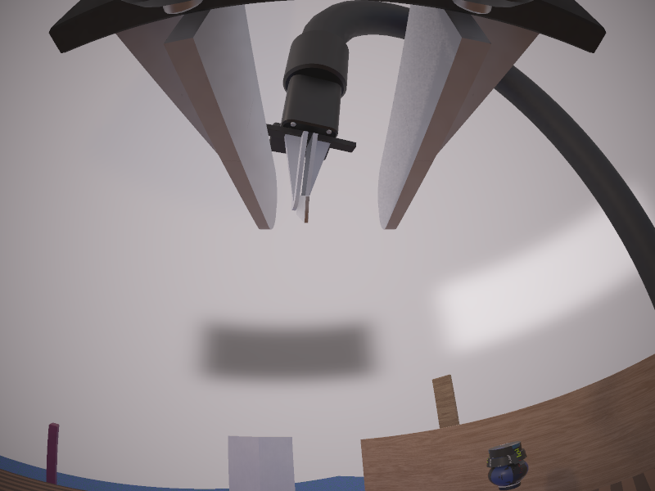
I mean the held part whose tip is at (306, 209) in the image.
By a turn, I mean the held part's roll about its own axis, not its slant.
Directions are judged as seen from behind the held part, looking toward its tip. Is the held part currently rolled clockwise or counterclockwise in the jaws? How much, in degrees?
7° clockwise
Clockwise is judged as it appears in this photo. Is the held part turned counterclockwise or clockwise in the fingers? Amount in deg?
7° counterclockwise
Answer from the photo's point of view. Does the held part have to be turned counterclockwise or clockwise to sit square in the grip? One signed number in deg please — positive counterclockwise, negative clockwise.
-7
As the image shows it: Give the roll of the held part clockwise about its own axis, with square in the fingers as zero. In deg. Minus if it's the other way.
-7
